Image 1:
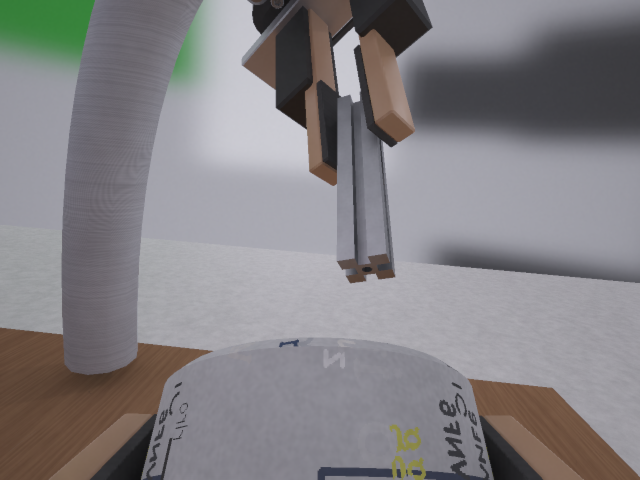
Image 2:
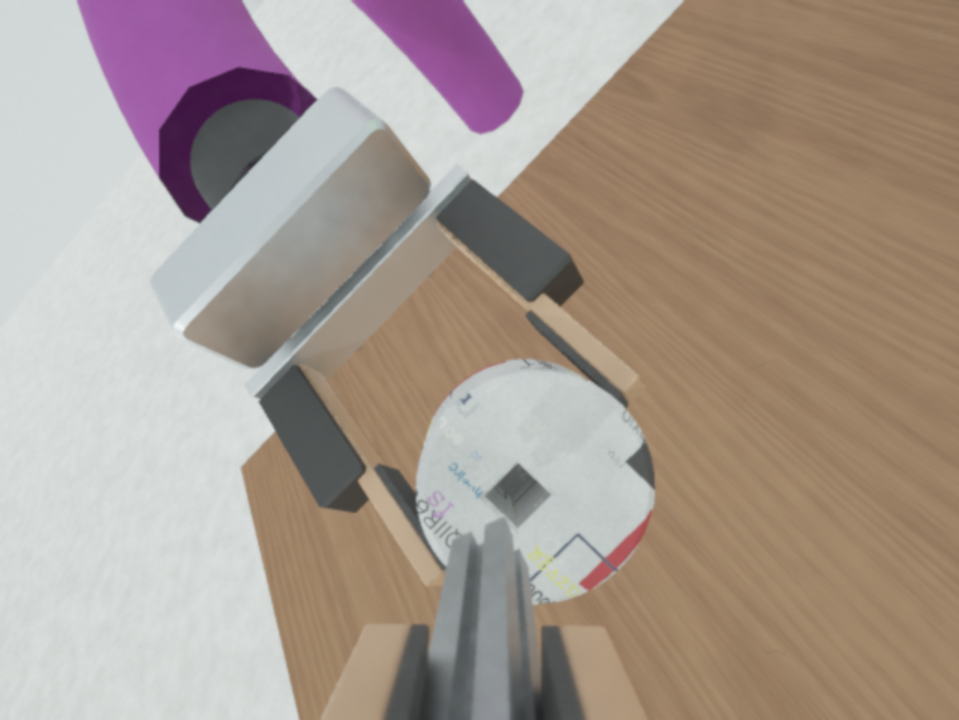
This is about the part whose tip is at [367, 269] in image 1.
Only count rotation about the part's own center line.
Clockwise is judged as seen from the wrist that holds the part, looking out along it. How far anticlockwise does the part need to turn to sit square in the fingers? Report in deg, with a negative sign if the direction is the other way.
-25.8
